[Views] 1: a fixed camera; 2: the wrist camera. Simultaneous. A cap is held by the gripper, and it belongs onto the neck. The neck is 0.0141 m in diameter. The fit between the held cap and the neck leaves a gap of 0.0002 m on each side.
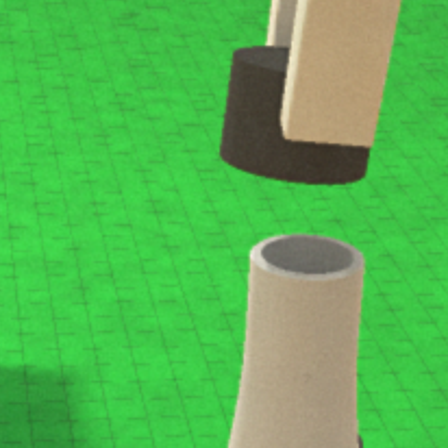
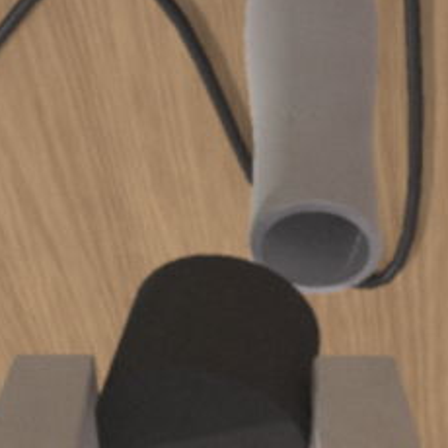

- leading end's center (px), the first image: [292, 164]
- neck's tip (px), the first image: [307, 255]
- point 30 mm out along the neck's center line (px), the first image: [324, 19]
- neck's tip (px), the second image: [314, 250]
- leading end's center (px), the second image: [225, 325]
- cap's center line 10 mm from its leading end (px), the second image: [205, 412]
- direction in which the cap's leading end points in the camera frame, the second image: [0.17, -0.43, 0.89]
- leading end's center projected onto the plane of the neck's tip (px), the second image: [231, 257]
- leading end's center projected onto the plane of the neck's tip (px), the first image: [287, 227]
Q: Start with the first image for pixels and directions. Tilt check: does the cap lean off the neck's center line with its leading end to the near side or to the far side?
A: near side
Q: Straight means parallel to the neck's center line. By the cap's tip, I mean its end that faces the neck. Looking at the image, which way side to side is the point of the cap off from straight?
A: Left
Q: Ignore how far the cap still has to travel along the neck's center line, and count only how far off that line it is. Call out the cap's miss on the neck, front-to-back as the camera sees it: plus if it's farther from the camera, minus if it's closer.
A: +8.6 mm
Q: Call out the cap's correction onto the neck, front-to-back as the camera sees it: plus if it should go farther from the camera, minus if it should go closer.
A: -8.6 mm
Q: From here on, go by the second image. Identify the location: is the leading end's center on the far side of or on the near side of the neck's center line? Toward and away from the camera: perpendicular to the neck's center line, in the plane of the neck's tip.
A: far side
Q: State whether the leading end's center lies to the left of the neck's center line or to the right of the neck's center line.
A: left
